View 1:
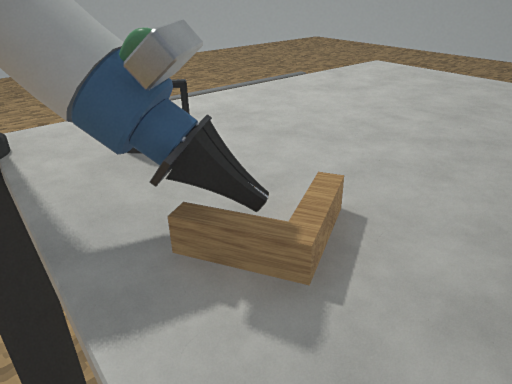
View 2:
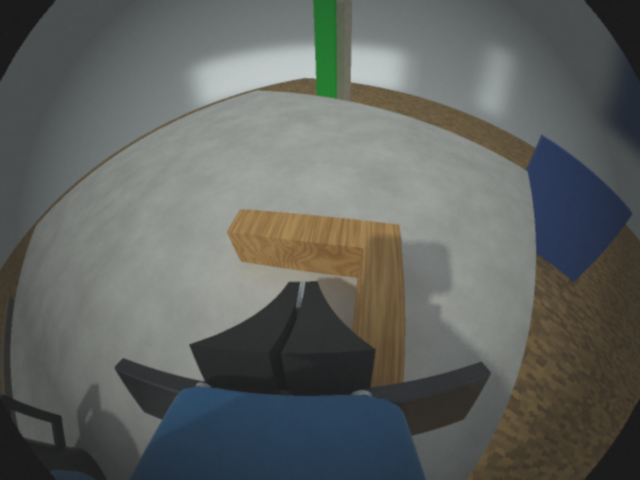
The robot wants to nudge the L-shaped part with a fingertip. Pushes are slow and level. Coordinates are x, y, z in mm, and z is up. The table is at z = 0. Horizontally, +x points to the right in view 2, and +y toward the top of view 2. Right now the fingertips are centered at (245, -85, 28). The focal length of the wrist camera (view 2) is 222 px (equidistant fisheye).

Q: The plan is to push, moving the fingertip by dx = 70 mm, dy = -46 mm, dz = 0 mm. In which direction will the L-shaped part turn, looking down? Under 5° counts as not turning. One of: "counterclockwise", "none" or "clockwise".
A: counterclockwise
